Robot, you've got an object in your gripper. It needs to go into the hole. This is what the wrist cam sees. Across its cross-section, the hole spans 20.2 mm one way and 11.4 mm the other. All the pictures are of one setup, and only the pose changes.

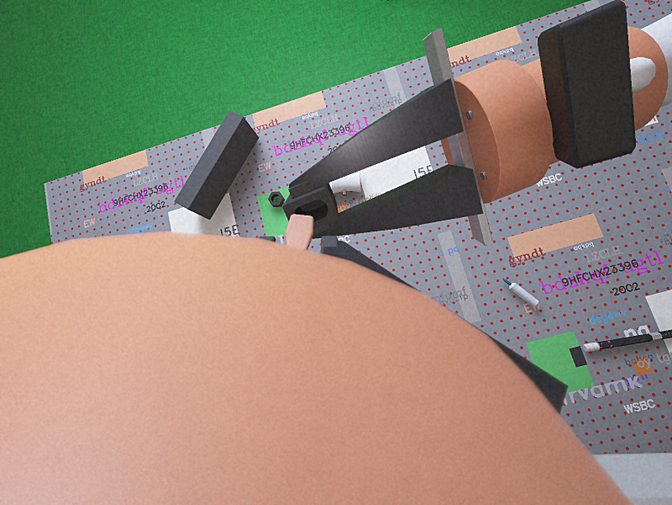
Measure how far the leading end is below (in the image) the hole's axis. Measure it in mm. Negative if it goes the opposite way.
1.9
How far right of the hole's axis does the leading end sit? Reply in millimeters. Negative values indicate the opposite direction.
-4.9
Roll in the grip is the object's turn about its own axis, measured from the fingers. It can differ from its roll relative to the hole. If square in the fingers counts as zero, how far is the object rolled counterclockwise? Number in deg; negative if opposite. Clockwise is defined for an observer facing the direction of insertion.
-6
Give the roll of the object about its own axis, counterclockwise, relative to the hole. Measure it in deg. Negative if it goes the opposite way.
-28
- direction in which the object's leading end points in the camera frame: [-0.06, -0.31, 0.95]
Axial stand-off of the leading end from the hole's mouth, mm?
Unclear when looking along the axis: roughly 0 to 17 mm. A side view would settle it.

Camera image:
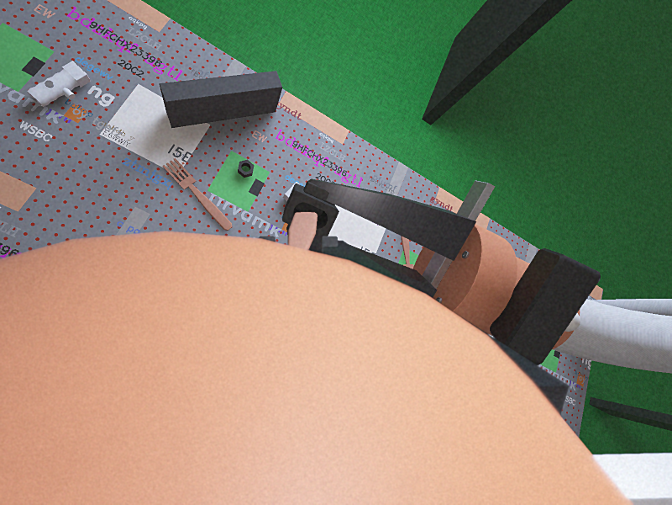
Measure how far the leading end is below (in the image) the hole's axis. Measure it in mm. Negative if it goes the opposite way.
-1.0
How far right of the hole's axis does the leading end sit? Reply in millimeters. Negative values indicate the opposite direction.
-2.6
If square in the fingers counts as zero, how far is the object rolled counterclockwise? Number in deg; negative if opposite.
0
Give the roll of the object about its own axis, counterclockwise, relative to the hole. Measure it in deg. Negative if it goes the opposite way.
25
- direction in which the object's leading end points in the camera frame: [-0.03, -0.34, 0.94]
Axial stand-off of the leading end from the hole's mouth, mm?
Unclear when looking along the axis: roughly 0 to 14 mm. A side view would settle it.
